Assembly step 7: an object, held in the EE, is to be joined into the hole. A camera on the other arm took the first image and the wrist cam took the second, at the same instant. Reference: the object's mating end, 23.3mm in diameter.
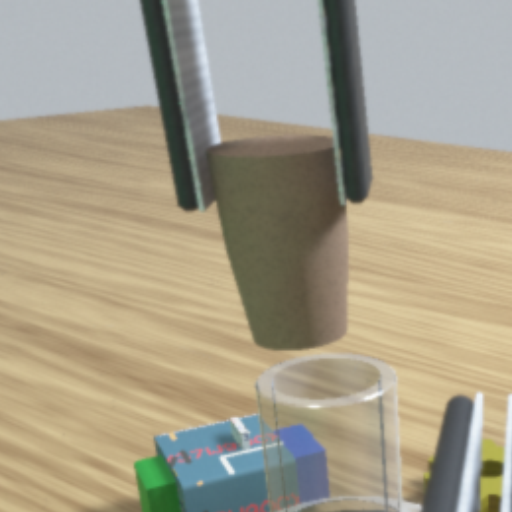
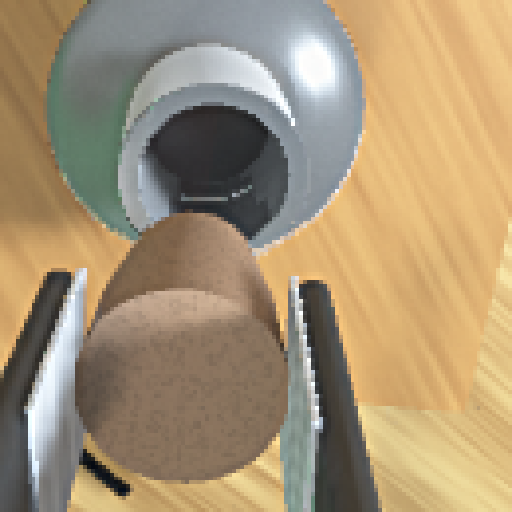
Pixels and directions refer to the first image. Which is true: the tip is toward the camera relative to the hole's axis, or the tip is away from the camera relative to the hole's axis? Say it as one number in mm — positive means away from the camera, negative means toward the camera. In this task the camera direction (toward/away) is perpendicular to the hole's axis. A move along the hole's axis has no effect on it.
-9.8
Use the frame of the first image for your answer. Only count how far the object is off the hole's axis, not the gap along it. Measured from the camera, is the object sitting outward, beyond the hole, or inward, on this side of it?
Inward
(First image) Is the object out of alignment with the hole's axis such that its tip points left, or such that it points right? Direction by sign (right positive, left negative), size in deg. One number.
2.4
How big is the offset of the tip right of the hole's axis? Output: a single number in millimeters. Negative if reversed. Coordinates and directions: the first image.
-4.5
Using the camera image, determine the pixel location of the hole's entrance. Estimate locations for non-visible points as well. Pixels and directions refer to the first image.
(326, 377)
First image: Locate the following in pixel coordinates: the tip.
(300, 334)
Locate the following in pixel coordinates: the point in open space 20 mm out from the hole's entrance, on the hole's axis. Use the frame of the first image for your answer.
(319, 290)
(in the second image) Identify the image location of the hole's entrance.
(213, 178)
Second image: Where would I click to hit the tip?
(191, 272)
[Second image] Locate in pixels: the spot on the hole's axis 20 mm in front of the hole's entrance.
(217, 217)
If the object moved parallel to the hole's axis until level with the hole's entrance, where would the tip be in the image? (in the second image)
(190, 240)
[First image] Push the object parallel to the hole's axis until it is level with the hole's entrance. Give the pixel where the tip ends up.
(306, 397)
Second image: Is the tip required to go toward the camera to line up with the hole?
Yes
